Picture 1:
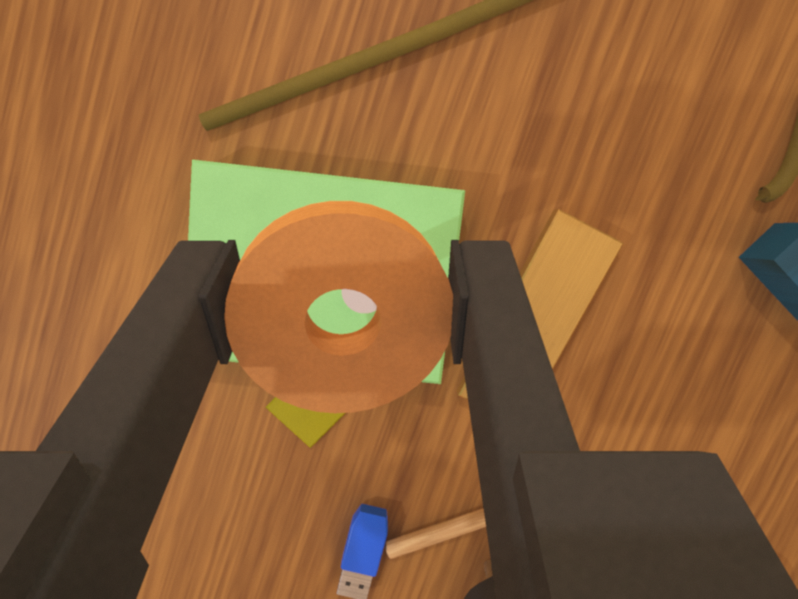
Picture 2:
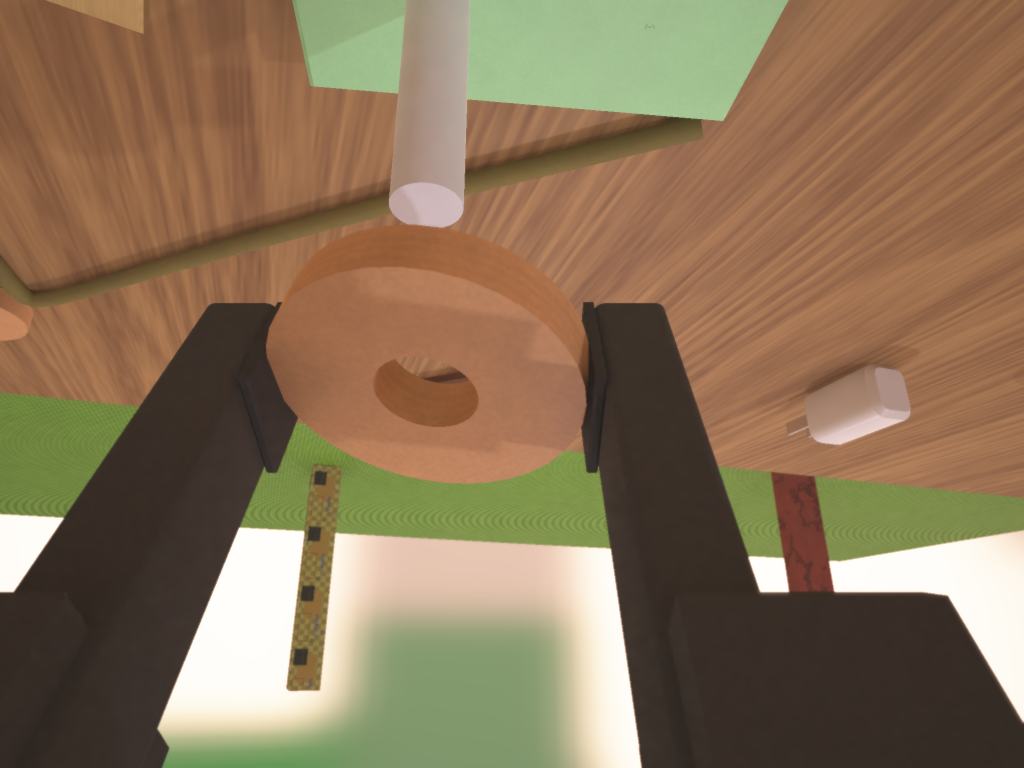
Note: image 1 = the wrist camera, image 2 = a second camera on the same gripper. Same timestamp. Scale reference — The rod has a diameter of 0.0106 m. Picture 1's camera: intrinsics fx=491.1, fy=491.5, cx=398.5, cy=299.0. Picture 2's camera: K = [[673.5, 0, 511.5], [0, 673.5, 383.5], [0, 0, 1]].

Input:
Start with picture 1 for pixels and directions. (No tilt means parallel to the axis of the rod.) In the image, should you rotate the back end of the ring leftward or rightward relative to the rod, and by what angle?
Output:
Leftward, 7.5°
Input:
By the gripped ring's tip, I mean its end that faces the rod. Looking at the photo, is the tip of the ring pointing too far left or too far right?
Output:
It's pointing too far left.
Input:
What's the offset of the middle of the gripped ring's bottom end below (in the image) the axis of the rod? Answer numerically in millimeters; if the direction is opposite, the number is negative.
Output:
-0.4
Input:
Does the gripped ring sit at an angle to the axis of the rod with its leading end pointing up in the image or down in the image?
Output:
up
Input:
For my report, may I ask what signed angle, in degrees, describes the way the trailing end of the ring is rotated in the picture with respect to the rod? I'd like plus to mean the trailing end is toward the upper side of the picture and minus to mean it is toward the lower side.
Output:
-18.8°
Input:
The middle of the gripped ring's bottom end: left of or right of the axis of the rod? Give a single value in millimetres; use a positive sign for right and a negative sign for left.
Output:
-2.6
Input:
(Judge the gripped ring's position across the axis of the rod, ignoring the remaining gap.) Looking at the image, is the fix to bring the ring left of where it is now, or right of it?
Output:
The fix is to bring it right.
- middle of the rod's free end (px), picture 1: (364, 291)
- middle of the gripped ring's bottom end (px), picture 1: (342, 303)
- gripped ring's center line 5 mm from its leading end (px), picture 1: (342, 316)
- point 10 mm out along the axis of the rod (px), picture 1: (360, 296)
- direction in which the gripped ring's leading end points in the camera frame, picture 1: [-0.13, -0.45, 0.88]
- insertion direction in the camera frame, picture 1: [0.00, -0.14, 0.99]
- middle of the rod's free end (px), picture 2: (426, 206)
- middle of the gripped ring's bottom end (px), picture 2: (438, 350)
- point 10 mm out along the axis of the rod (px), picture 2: (422, 267)
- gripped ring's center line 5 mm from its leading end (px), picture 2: (430, 378)
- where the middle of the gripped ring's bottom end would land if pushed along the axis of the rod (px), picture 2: (444, 208)
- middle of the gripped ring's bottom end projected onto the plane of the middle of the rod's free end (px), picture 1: (353, 289)
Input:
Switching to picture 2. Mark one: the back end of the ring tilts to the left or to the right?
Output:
left
